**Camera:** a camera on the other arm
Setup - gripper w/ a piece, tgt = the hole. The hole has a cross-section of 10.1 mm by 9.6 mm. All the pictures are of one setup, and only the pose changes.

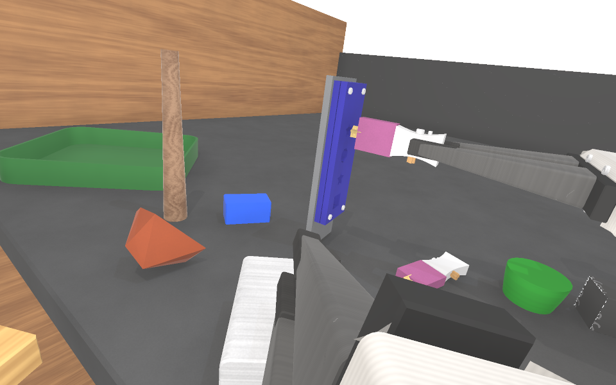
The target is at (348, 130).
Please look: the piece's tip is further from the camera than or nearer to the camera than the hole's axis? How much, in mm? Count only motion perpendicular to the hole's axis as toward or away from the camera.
0.0 mm
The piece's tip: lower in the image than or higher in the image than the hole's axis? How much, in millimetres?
0.0 mm
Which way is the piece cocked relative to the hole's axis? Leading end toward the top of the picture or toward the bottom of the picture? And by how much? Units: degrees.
0.0°
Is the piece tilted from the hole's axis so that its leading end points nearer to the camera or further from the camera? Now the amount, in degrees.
0.0°
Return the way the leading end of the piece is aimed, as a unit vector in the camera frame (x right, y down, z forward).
[-0.85, -0.28, 0.44]

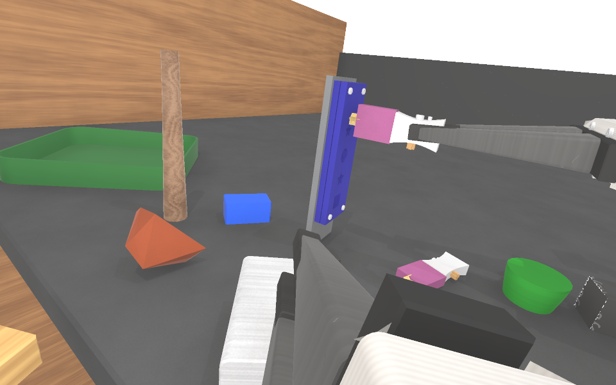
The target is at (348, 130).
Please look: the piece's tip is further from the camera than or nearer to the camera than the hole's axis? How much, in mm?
nearer, 1.3 mm
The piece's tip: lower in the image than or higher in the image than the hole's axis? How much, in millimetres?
higher, 8.5 mm
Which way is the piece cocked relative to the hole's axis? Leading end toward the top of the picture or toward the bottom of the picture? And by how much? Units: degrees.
down, 0.4°
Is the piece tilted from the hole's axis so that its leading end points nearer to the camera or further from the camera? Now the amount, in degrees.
nearer, 2.6°
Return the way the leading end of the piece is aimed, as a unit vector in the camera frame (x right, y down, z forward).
[-0.87, -0.27, 0.41]

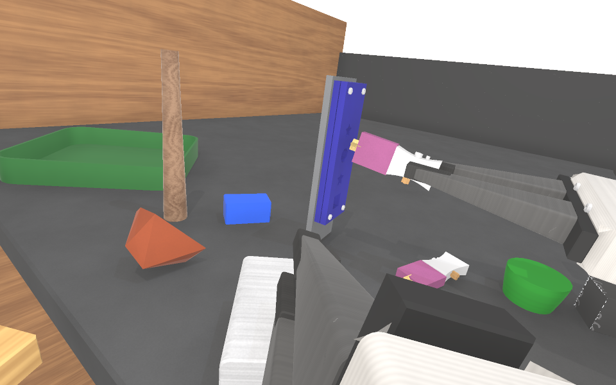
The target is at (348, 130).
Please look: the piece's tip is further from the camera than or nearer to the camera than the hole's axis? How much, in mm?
further, 1.8 mm
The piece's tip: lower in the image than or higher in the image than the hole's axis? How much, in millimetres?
lower, 9.1 mm
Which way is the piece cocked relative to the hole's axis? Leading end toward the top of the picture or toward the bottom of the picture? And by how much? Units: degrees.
up, 7.3°
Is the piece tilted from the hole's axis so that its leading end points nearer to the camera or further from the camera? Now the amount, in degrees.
nearer, 5.3°
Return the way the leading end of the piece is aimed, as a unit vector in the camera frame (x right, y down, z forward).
[-0.86, -0.39, 0.33]

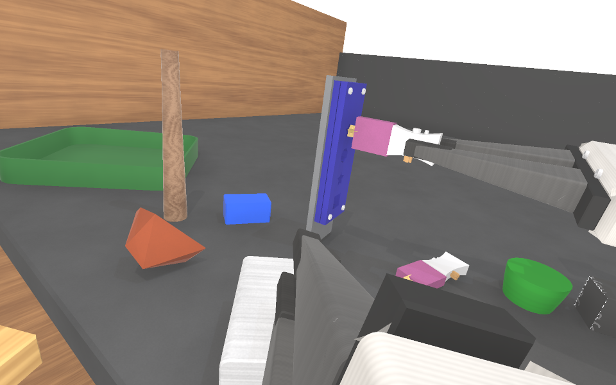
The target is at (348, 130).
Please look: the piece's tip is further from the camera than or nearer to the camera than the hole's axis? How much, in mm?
0.0 mm
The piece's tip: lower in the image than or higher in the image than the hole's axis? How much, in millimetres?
0.0 mm
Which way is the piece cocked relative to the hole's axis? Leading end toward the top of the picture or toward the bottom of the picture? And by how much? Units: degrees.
0.0°
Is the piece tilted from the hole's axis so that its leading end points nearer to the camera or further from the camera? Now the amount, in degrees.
0.0°
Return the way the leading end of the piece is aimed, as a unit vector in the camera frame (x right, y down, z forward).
[-0.85, -0.28, 0.44]

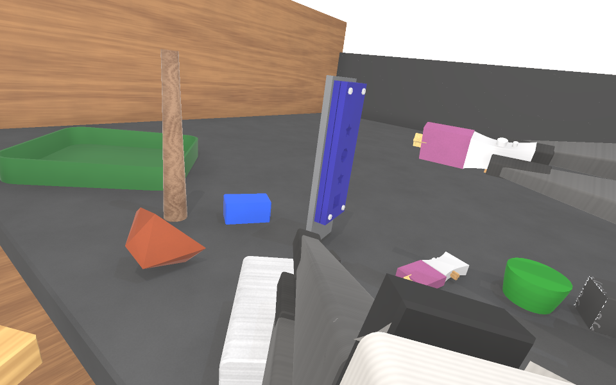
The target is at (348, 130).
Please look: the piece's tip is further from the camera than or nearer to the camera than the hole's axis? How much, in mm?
nearer, 8.0 mm
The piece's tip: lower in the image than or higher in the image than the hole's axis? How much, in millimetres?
higher, 3.7 mm
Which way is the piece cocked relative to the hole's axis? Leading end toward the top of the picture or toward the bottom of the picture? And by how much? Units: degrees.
up, 0.2°
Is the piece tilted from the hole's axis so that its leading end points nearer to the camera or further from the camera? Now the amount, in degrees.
further, 1.8°
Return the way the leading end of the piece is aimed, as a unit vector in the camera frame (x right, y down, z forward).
[-0.84, -0.28, 0.47]

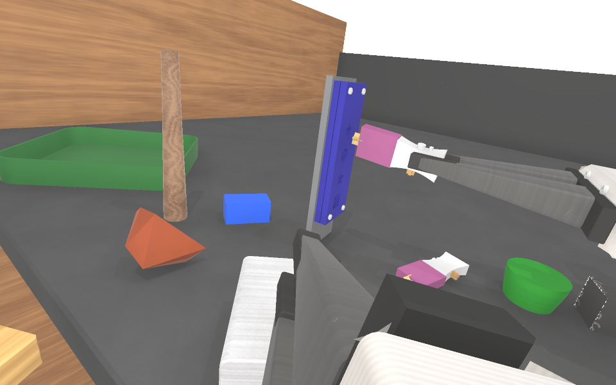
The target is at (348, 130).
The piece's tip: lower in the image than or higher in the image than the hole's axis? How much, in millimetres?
lower, 4.2 mm
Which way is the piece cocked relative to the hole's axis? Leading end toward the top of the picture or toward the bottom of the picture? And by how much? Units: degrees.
up, 5.3°
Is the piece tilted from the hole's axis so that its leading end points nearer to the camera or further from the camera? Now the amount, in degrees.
nearer, 1.7°
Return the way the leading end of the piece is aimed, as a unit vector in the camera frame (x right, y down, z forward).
[-0.84, -0.36, 0.40]

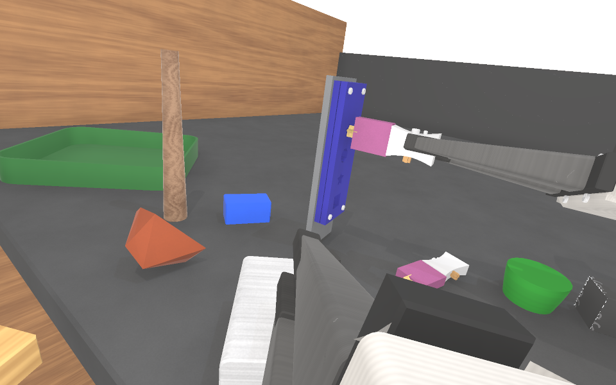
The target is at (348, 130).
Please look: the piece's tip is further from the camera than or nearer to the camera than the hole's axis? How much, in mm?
further, 0.1 mm
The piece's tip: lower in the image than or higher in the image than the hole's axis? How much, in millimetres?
lower, 0.3 mm
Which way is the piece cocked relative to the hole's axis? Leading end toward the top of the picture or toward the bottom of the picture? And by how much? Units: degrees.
0.0°
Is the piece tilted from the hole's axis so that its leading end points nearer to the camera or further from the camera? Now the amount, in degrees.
0.0°
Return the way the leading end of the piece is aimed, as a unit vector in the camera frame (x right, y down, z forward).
[-0.85, -0.28, 0.44]

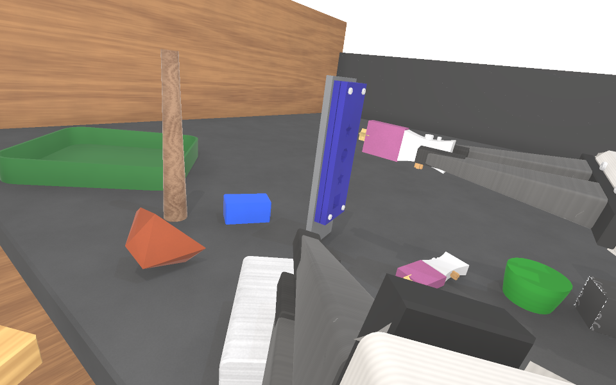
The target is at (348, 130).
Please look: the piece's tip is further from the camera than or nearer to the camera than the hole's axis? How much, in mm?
further, 2.1 mm
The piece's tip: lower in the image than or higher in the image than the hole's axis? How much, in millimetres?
lower, 0.7 mm
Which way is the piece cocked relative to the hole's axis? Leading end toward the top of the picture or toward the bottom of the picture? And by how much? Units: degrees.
up, 2.0°
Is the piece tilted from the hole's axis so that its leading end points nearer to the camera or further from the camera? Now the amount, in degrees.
further, 3.7°
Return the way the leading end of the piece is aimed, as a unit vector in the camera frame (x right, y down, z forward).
[-0.81, -0.32, 0.49]
